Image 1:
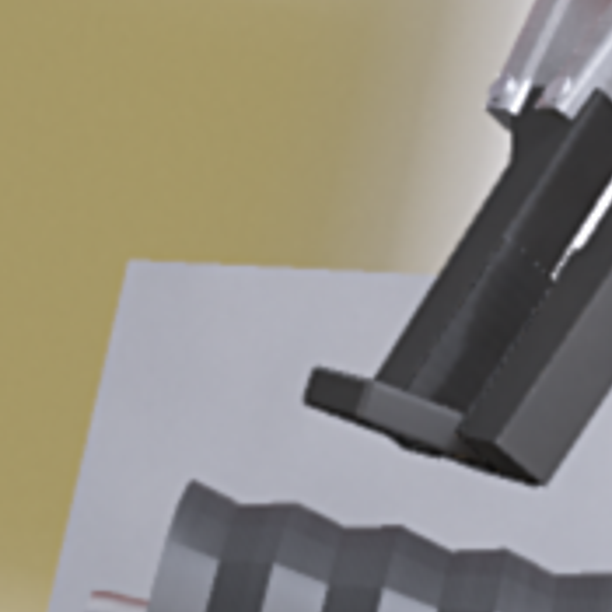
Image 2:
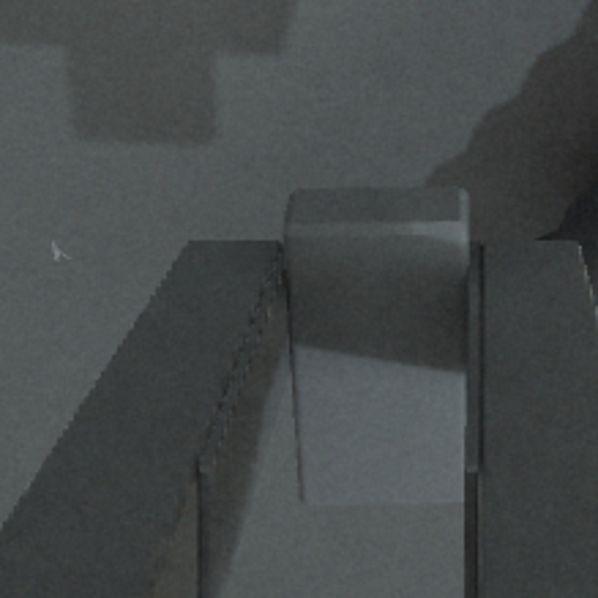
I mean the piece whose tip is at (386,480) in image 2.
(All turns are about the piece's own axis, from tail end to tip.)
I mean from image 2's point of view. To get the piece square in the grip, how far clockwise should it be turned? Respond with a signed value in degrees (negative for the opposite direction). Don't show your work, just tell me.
1
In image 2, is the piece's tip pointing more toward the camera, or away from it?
away
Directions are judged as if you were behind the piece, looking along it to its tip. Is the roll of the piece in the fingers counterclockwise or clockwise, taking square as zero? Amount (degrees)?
counterclockwise, 1°
